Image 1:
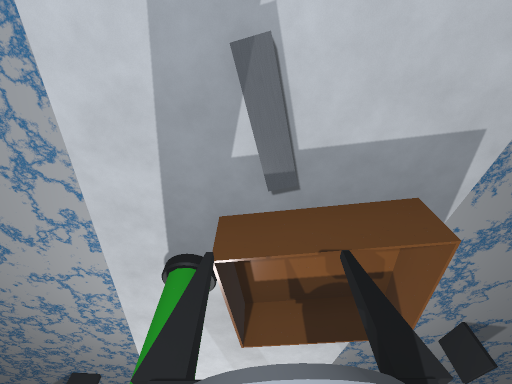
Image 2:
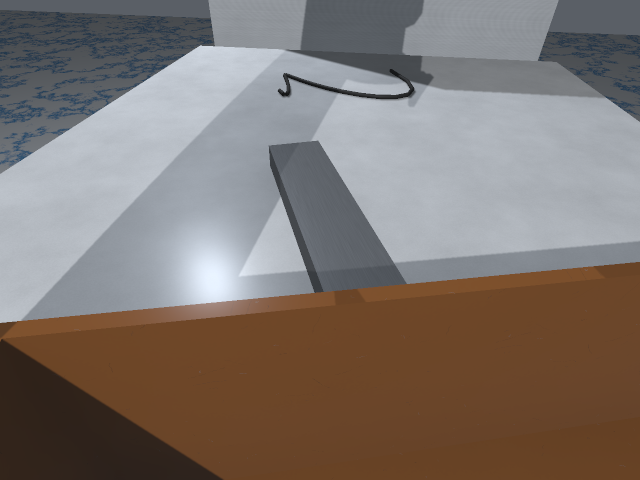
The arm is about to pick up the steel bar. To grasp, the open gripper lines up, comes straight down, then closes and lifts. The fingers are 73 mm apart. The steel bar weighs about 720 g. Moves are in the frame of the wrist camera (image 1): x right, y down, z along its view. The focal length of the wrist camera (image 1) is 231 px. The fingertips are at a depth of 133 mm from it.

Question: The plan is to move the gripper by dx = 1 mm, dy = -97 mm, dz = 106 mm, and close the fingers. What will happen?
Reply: The fingers miss it, and close on air.

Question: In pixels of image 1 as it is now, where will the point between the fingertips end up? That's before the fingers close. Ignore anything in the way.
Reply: (268, 132)

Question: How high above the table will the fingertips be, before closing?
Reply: 18 mm
